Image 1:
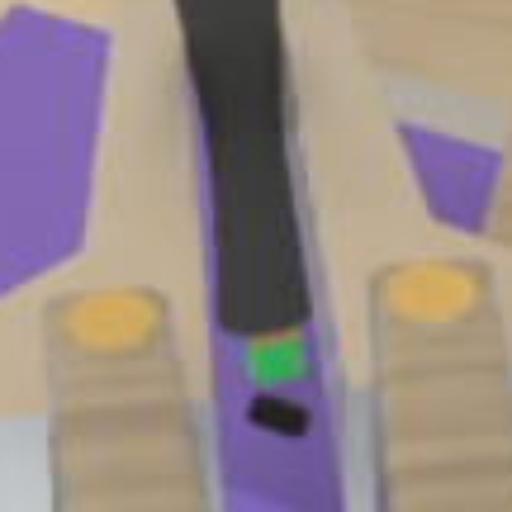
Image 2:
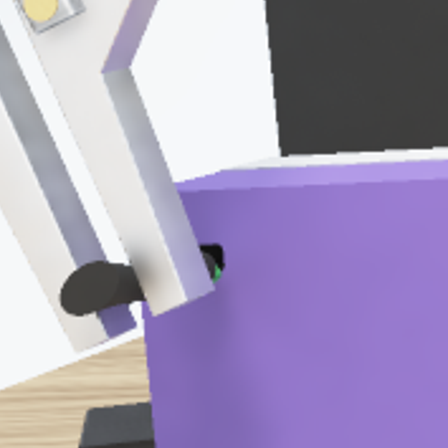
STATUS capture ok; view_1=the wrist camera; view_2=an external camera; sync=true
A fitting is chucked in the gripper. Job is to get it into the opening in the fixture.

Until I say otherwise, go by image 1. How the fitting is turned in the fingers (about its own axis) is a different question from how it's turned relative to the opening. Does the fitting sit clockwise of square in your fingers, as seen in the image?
No
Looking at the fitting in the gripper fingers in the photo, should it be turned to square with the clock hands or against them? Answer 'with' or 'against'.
with
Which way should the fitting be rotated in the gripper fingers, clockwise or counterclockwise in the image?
Clockwise
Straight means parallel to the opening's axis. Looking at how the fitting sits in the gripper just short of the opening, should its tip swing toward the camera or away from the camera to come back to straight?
Its tip should swing 5° toward the camera.
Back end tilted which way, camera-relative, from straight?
Toward the camera.
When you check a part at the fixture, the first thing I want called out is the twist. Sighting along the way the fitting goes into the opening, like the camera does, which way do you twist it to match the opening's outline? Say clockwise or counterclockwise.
clockwise
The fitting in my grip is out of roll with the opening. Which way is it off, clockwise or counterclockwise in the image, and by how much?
Counterclockwise, by 31°.
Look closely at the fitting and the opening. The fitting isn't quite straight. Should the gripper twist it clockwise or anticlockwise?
clockwise
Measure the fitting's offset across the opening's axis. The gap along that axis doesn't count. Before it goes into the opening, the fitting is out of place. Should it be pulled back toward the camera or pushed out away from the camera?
Pulled back
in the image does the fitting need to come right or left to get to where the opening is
right
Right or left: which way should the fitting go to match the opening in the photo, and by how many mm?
Right, 1.2 mm
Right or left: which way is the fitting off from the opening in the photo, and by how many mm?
Left, 1.2 mm
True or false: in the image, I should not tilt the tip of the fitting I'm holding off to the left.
False
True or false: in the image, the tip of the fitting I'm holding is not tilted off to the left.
True
